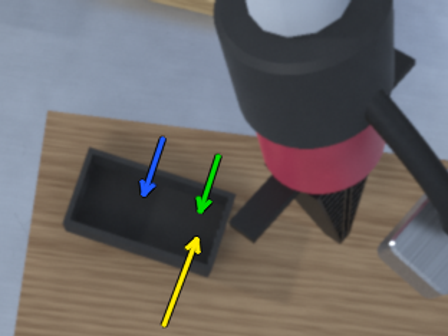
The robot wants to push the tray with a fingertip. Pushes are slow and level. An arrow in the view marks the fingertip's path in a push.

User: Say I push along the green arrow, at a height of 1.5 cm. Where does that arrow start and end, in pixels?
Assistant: From (218, 156) to (200, 210)

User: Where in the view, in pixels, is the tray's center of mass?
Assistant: (149, 214)

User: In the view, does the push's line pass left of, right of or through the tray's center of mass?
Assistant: Right of it

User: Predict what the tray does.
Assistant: It slides, and turns clockwise by about 20° (seen from above).
